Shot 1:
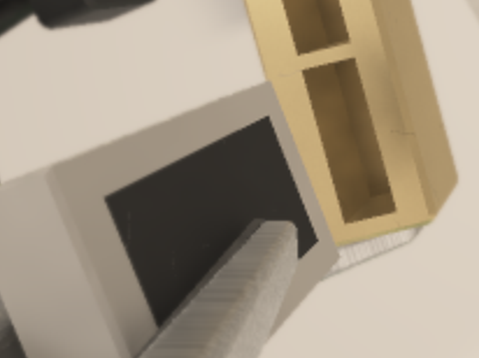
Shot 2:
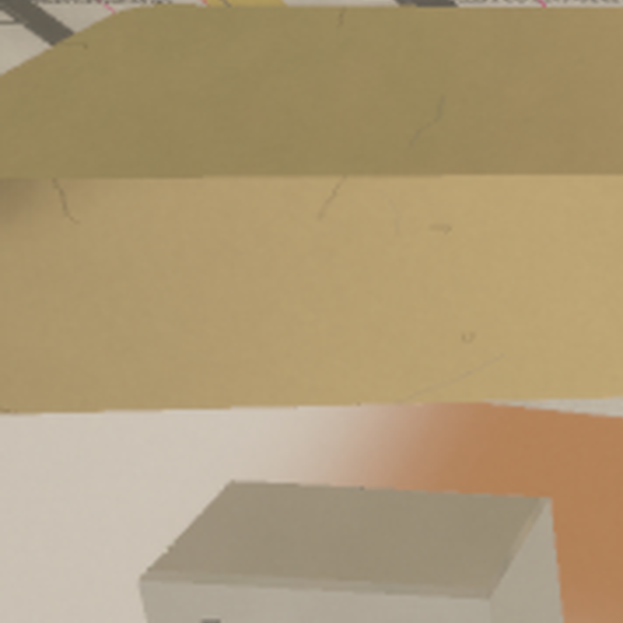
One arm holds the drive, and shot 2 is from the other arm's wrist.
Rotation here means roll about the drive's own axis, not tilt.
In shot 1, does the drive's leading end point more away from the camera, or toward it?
away
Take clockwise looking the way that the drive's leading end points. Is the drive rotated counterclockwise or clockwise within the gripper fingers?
counterclockwise
